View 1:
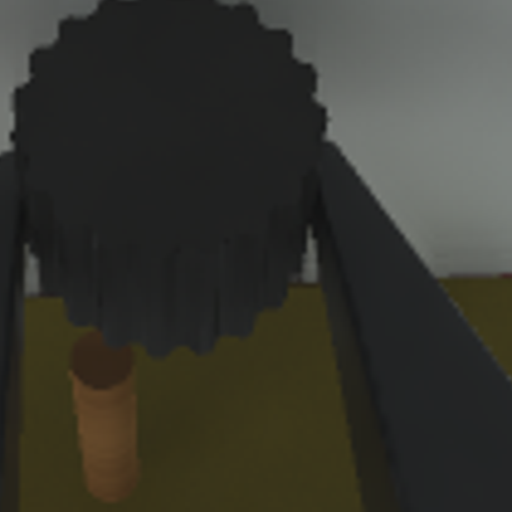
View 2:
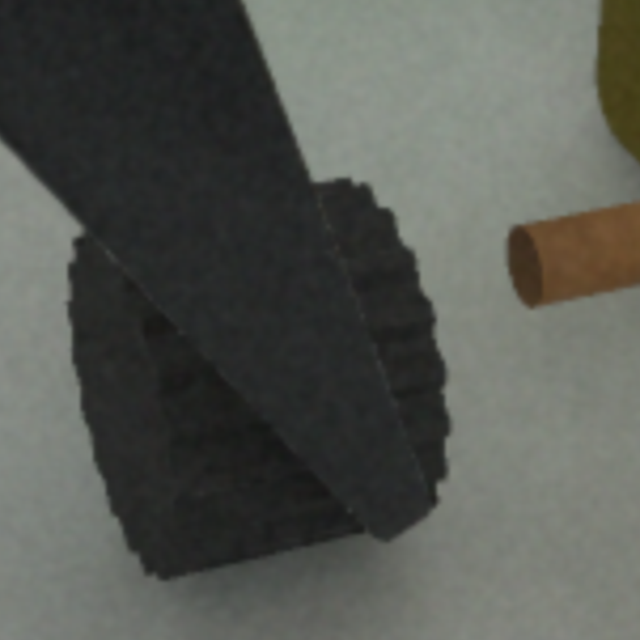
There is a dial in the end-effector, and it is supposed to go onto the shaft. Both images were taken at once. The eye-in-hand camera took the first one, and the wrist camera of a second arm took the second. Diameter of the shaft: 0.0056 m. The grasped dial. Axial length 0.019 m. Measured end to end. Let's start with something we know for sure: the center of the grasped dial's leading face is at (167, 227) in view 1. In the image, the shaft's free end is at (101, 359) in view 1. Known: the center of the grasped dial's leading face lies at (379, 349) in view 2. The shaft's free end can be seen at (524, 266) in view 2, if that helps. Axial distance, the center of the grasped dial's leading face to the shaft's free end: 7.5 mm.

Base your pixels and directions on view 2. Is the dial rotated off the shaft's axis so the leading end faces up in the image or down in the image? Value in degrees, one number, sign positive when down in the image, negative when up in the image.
0.0
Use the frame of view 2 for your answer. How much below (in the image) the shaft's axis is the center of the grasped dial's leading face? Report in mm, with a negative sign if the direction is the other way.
3.4
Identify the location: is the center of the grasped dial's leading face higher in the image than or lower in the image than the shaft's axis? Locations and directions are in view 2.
lower
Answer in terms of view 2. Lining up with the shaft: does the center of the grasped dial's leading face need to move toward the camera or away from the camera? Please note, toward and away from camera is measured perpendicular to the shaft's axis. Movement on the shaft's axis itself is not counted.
toward
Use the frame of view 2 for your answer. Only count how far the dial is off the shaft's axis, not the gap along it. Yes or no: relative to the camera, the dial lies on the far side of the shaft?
Yes
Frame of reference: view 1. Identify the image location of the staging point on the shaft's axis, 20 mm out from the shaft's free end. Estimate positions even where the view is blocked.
(93, 259)
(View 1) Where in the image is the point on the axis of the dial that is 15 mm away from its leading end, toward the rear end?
(168, 140)
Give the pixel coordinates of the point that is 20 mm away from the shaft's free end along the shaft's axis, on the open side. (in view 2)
(238, 327)
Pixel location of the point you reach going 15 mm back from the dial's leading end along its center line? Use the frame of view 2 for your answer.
(172, 394)
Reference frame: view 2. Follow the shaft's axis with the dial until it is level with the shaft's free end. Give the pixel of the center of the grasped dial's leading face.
(478, 327)
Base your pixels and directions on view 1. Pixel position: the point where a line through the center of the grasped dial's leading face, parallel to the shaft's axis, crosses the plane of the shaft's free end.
(167, 265)
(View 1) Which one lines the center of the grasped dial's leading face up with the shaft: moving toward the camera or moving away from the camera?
toward
